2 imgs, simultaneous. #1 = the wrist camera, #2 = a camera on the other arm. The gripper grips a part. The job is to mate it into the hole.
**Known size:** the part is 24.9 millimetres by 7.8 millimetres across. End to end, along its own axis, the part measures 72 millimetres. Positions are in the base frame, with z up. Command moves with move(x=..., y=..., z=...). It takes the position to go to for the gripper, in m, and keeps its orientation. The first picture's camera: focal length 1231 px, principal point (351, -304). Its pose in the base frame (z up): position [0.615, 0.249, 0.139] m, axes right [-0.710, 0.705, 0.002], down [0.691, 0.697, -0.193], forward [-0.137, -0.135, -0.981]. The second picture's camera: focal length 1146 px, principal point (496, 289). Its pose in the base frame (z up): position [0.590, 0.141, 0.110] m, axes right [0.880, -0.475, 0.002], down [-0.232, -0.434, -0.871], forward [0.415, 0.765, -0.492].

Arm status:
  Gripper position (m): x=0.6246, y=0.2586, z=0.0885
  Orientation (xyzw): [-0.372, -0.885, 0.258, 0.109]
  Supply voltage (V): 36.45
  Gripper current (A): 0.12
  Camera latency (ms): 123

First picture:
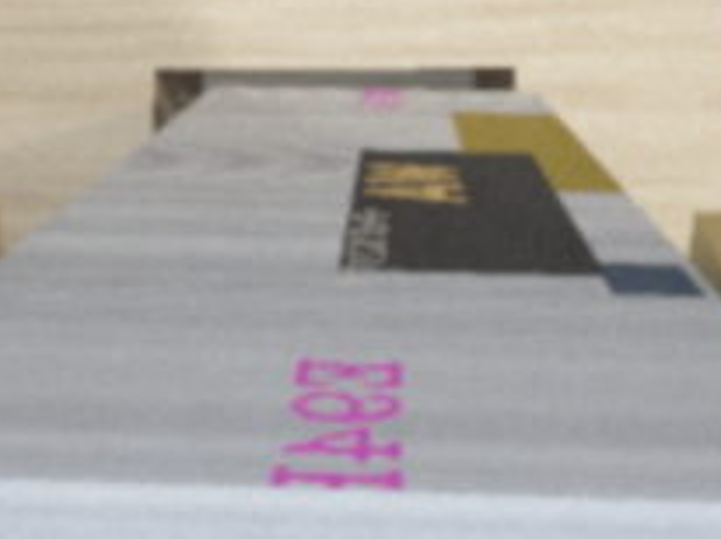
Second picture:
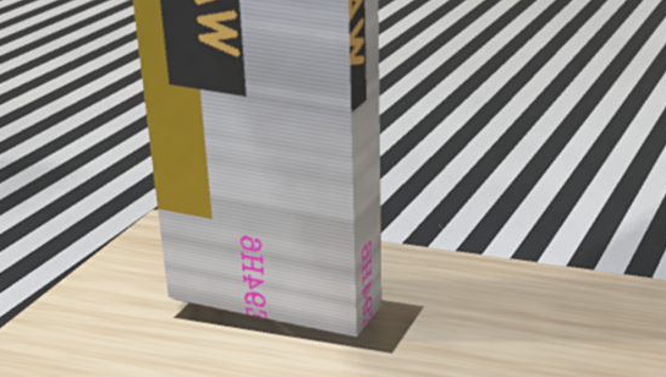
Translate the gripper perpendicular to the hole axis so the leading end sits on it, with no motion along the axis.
move(x=0.6270, y=0.2566, z=0.0885)
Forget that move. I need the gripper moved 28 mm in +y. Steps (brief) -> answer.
Now at x=0.6246, y=0.2586, z=0.0885
Move by x=0.0000, y=0.0280, z=0.0000
x: 0.6246 + 0.0000 = 0.6246
y: 0.2586 + 0.0280 = 0.2866
z: 0.0885 + 0.0000 = 0.0885
=> move(x=0.6246, y=0.2866, z=0.0885)
